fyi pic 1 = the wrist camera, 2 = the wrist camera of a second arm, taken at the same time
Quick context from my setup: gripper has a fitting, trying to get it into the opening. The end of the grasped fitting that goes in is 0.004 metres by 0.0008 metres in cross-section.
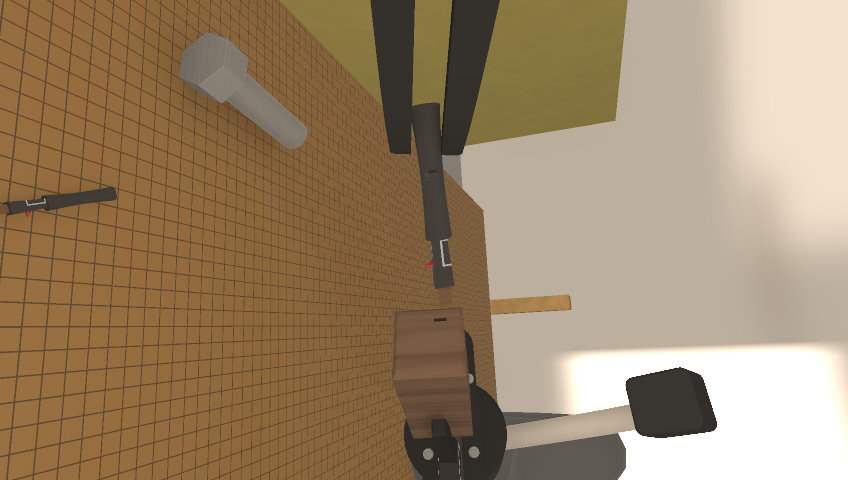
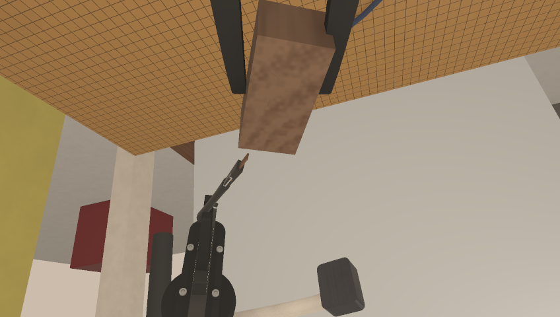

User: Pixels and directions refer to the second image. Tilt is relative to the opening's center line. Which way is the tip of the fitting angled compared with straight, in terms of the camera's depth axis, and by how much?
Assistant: Away from the camera, 2°
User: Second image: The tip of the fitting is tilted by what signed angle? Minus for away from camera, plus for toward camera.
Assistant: -2°
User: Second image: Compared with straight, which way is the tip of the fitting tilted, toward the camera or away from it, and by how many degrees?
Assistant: Away from the camera, 2°
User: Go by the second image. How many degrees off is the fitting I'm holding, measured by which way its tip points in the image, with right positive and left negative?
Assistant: 18°
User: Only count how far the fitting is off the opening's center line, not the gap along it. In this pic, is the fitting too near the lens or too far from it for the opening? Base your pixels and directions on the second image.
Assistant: Too near
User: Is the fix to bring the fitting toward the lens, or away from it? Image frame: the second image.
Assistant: Away from the lens, 2.7 mm.
